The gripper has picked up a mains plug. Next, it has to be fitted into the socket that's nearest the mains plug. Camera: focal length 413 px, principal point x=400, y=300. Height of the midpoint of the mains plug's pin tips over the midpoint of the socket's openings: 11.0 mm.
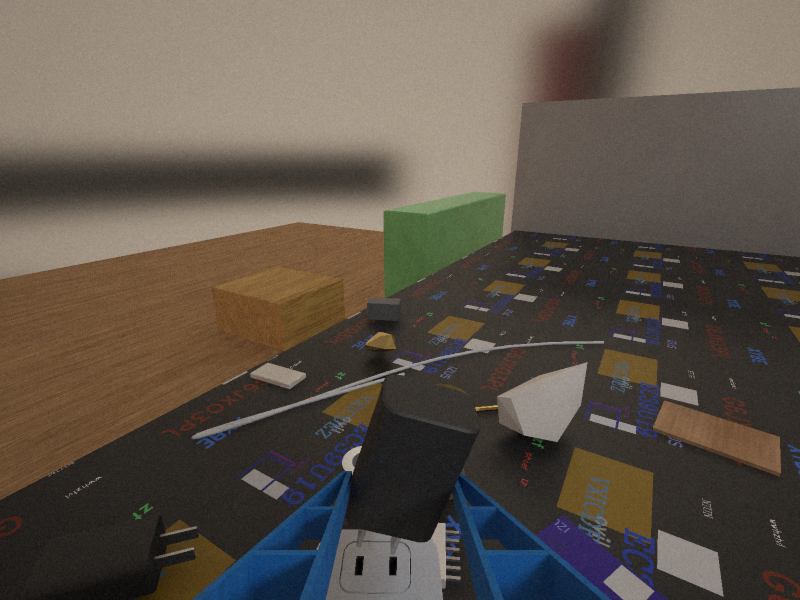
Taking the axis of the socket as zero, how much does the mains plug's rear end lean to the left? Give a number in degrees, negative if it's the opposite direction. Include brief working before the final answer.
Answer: Bottom at x=375, y=543
50 mm back along its center line: x=417, y=437
If it were straight, that would be at x=372, y=430
The difference has a component of 44.4 px to the right
At about 3.04 px/mm, that's 44.4 / 3.04 = 14.6 mm
Its rear end leans asin(14.6 / 50) = 17° that way, so its bottom points to the left
Answer: -17
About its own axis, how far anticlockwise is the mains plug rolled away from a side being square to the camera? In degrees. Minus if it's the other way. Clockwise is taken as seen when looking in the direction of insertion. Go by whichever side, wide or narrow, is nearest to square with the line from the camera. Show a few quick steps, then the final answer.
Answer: Across its bottom, its midline runs from x=356, y=539 to x=394, y=548
Square to the camera, that would run from x=358, y=535 to x=393, y=552
So it's rolled about 16° anticlockwise
Answer: 16
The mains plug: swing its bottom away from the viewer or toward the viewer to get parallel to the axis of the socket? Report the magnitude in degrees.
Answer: Toward, 2°
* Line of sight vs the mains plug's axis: 41°
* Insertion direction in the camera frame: [0.00, 0.94, 0.34]
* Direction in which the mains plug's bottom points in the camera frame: [-0.29, 0.90, 0.33]
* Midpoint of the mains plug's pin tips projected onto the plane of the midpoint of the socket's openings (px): x=376, y=565
